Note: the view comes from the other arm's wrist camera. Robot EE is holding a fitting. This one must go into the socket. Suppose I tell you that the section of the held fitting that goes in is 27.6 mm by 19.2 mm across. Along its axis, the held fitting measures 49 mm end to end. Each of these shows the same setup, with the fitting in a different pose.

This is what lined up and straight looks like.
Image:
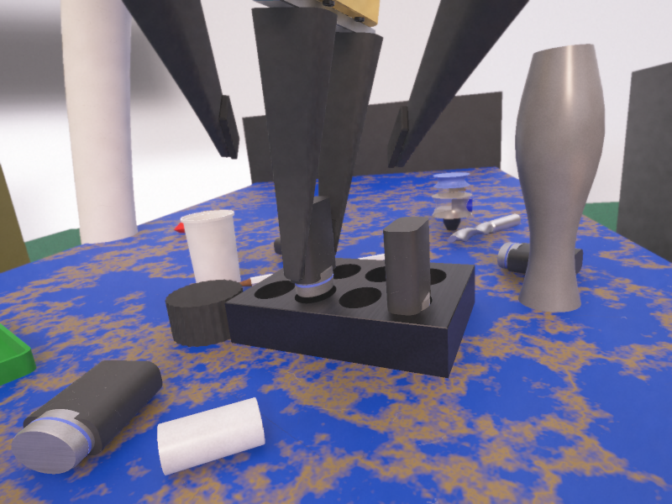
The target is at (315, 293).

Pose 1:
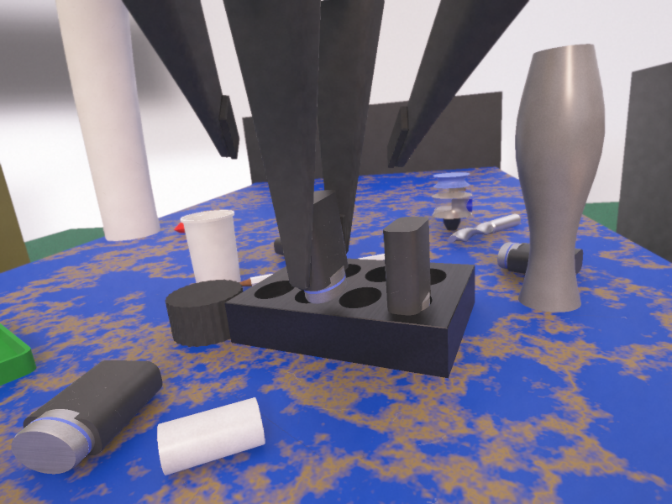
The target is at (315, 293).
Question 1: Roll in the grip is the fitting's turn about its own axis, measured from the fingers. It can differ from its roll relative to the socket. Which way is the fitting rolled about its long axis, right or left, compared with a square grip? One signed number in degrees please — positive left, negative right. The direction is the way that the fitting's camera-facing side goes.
0.0
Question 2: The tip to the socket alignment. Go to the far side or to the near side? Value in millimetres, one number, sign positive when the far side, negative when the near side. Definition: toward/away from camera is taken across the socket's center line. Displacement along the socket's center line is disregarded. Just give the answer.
+19

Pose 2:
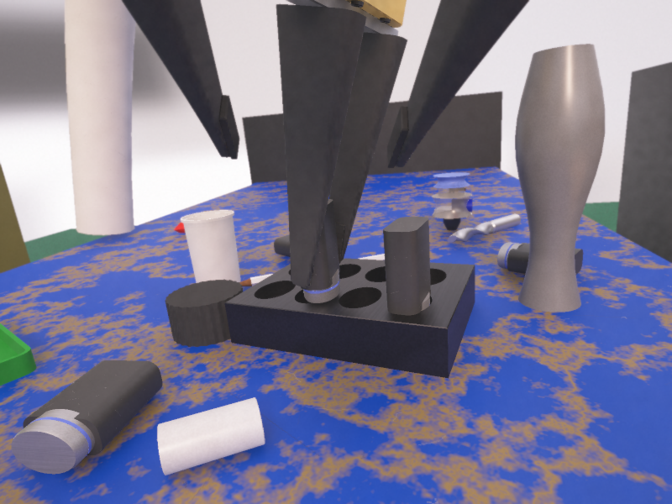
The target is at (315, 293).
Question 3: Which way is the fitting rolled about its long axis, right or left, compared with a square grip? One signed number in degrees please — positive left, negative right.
-12.0
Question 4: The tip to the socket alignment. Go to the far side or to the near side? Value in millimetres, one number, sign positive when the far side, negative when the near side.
+6

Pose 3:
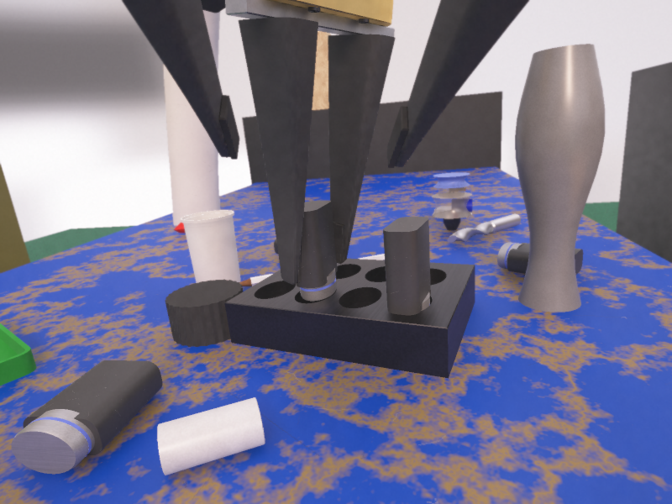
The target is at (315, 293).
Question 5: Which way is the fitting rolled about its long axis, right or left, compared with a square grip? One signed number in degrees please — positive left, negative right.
-22.5
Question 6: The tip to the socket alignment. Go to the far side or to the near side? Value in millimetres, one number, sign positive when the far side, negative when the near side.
-1

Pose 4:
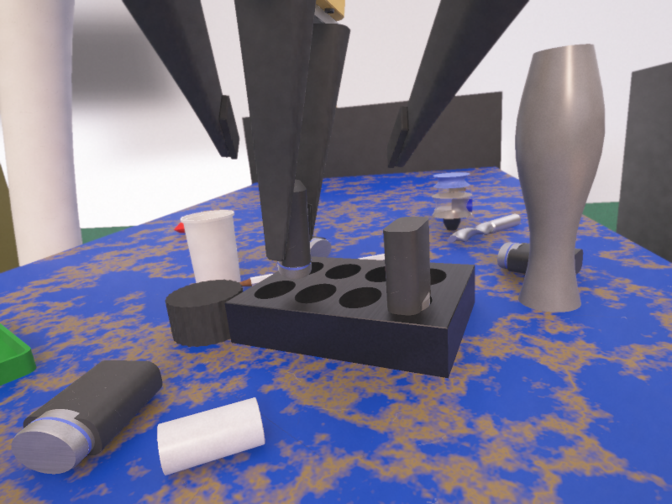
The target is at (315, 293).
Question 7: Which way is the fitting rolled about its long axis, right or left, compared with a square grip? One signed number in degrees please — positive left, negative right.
-29.3
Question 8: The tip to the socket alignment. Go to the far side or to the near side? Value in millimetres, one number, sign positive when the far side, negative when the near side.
-11

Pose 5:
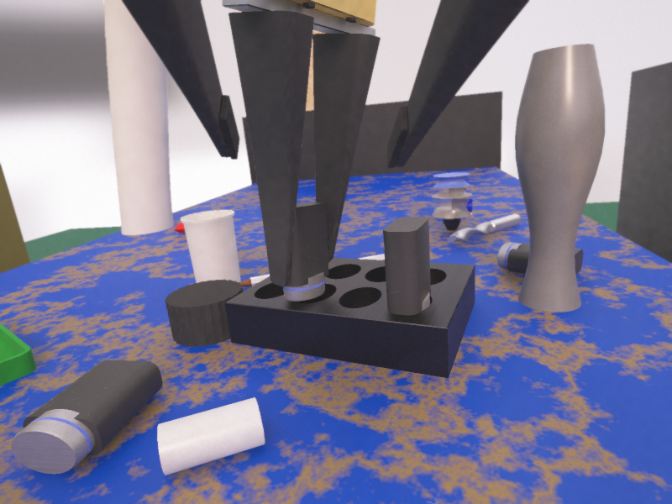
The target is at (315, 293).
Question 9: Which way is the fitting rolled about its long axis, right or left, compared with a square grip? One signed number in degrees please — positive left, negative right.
0.0
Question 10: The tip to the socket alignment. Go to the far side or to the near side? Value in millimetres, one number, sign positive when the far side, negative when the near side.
+4
